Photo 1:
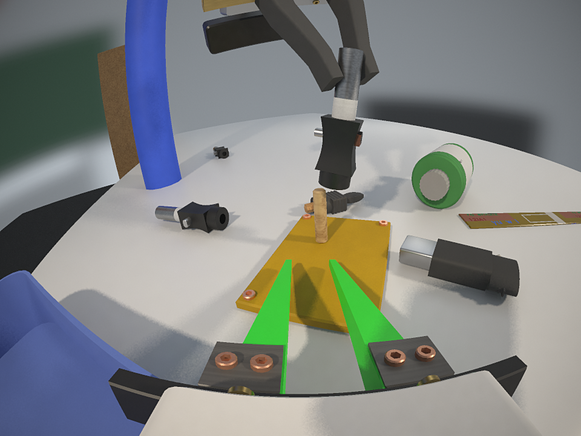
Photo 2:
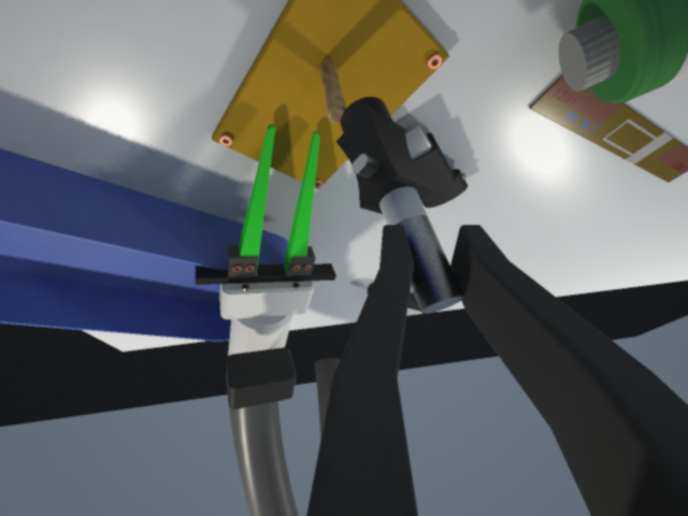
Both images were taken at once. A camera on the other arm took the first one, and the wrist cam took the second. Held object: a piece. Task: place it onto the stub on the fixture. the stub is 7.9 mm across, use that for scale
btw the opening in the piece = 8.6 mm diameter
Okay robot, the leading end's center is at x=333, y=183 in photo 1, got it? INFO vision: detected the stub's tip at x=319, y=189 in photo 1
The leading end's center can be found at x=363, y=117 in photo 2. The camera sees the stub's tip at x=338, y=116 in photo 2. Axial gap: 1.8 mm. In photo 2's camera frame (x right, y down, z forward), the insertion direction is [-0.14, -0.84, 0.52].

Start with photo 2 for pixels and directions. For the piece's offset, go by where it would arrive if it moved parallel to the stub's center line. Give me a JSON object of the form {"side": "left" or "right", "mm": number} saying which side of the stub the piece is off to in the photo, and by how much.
{"side": "right", "mm": 9.6}
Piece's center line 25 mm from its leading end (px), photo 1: x=339, y=144
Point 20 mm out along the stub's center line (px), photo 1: x=317, y=156
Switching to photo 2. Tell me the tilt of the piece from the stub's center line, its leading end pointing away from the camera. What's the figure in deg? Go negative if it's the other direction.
-8
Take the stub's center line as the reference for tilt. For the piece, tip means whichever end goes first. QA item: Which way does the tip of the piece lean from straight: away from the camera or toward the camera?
The tip leans 8° toward the camera.
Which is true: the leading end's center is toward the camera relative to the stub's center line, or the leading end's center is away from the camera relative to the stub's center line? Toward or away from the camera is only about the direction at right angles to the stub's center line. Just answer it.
Away
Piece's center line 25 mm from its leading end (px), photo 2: x=383, y=165
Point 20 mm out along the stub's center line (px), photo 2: x=345, y=150
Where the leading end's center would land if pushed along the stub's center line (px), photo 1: x=334, y=186
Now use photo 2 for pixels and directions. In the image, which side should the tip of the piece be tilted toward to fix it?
Right
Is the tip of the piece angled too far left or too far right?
Too far left
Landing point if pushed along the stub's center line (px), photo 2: x=362, y=114
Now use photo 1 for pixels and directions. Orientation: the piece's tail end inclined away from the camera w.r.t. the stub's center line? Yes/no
No
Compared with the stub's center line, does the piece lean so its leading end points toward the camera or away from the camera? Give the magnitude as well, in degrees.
3° away
